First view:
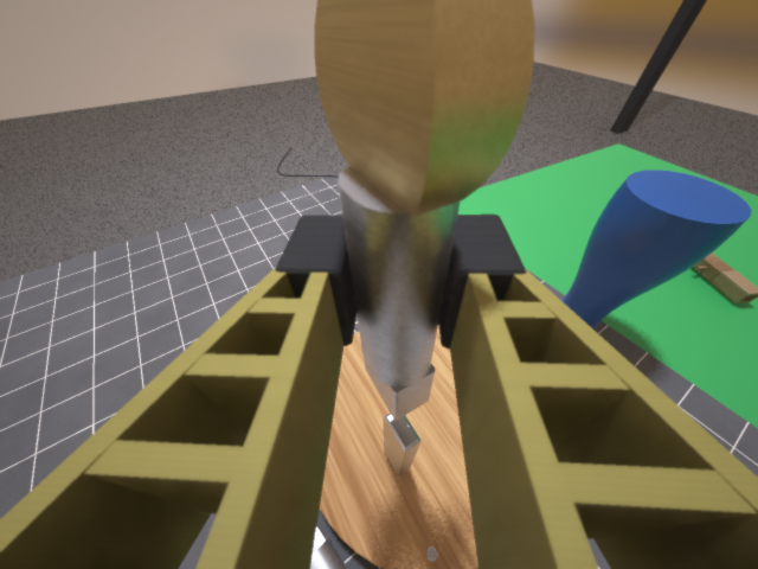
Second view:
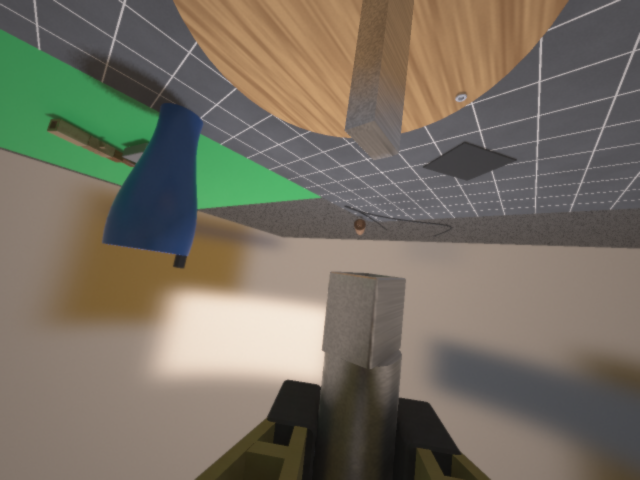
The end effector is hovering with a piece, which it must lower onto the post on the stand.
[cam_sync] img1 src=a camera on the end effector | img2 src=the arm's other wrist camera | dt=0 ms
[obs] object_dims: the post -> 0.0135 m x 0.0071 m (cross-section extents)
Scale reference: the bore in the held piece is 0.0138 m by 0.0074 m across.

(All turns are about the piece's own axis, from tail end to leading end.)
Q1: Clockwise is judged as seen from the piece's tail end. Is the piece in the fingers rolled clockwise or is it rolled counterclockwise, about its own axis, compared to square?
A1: counterclockwise
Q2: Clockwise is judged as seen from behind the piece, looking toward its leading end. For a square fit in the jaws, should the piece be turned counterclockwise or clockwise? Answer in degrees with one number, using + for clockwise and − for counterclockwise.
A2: 32
